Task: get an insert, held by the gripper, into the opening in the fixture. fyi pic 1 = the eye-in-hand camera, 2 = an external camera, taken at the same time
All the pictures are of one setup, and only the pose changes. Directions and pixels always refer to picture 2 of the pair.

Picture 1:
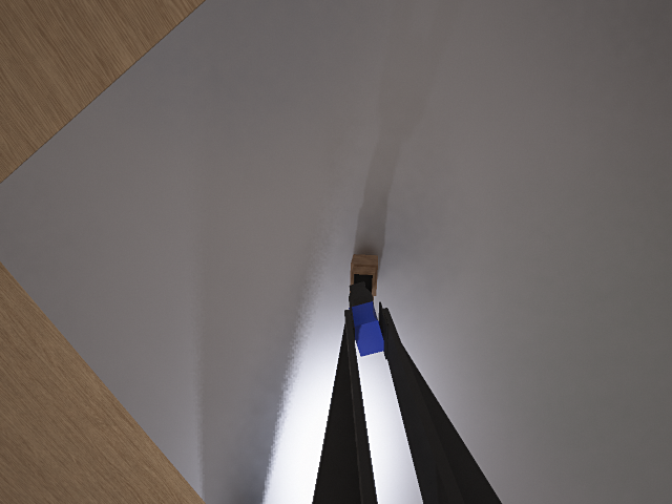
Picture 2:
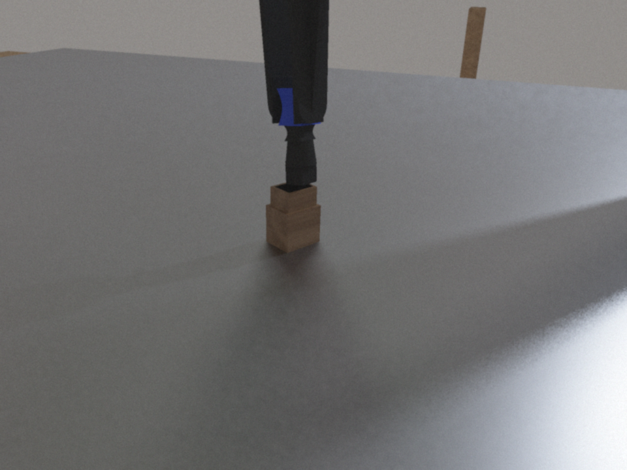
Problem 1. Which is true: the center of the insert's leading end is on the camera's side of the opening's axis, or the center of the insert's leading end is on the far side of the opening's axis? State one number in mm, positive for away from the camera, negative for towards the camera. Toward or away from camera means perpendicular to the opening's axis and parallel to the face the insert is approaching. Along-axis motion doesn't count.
1.2
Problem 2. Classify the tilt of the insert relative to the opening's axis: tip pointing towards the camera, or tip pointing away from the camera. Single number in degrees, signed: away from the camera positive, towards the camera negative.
-10
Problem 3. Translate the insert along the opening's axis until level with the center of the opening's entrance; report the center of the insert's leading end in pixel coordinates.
x=301, y=186
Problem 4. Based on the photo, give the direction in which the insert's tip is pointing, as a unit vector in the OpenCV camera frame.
[0.02, 0.97, 0.25]

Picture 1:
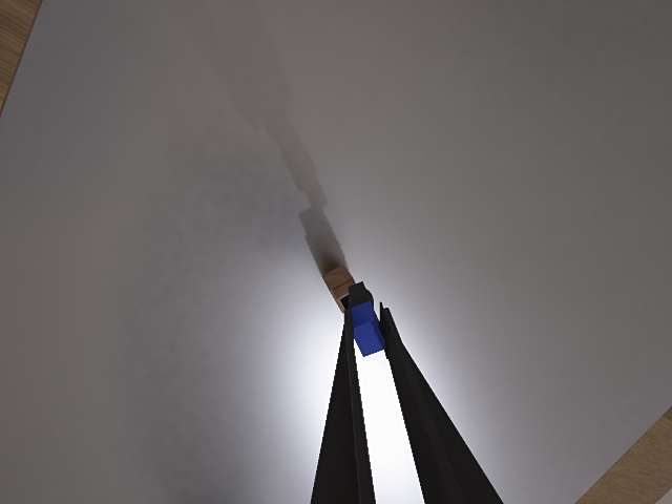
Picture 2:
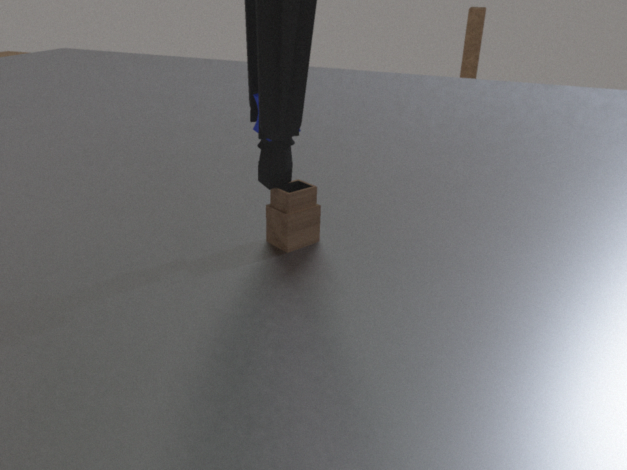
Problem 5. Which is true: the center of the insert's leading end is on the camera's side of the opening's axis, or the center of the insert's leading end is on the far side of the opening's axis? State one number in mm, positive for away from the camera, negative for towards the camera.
1.7
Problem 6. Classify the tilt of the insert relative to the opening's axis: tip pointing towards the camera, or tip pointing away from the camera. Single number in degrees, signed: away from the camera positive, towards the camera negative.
15
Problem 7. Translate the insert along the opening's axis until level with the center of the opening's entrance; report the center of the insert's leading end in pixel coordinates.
x=274, y=185
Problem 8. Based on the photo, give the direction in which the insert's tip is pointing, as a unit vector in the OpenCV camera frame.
[-0.08, 0.78, 0.62]

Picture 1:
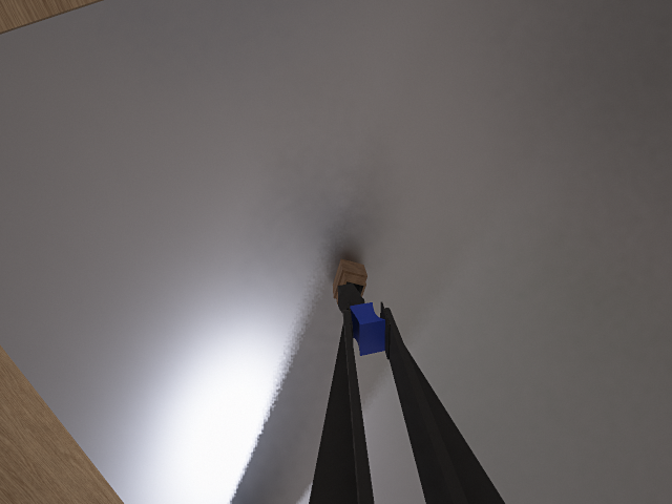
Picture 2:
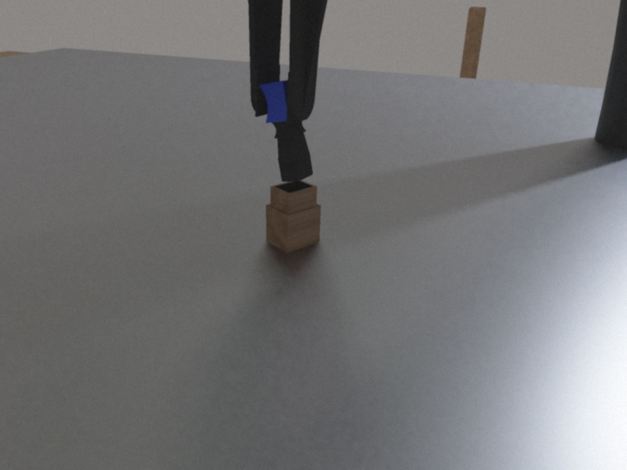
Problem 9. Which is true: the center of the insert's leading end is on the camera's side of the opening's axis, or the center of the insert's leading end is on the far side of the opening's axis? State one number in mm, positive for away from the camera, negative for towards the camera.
-7.1
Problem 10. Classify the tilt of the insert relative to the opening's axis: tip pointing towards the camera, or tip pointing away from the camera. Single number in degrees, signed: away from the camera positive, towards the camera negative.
-8
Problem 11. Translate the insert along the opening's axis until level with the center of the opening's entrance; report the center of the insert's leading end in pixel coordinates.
x=297, y=190
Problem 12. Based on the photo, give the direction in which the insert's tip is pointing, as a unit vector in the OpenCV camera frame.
[0.15, 0.95, 0.28]

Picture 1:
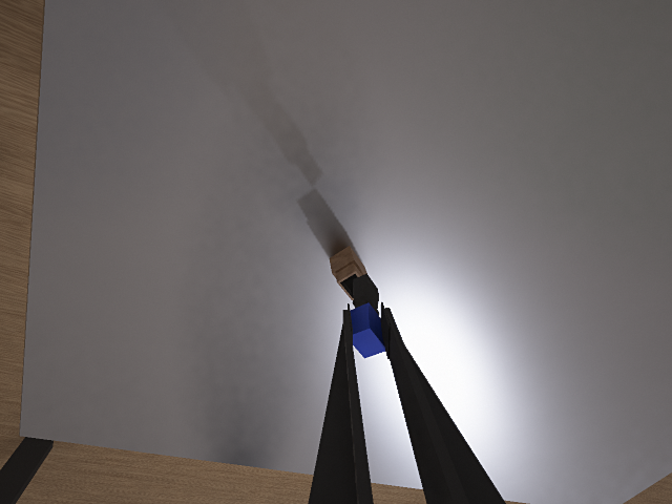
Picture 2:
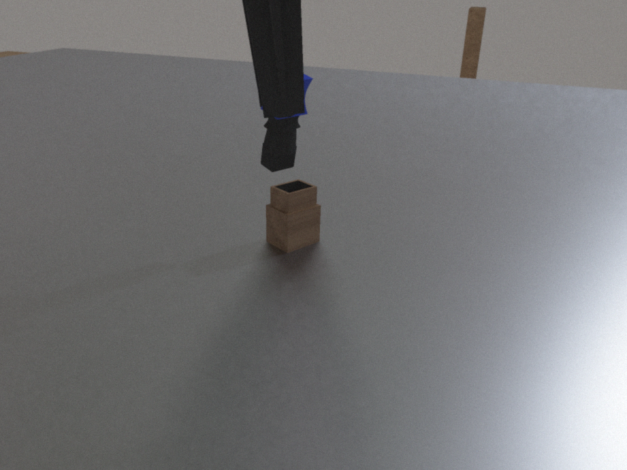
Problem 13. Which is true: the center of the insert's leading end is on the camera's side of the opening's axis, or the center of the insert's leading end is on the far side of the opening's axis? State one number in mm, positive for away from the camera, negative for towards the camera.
5.9
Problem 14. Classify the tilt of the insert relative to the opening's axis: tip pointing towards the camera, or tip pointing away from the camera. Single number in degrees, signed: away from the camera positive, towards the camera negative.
9
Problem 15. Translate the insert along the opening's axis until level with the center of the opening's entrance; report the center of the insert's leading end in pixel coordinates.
x=277, y=183
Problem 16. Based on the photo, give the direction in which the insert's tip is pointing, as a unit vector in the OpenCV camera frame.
[-0.15, 0.83, 0.54]
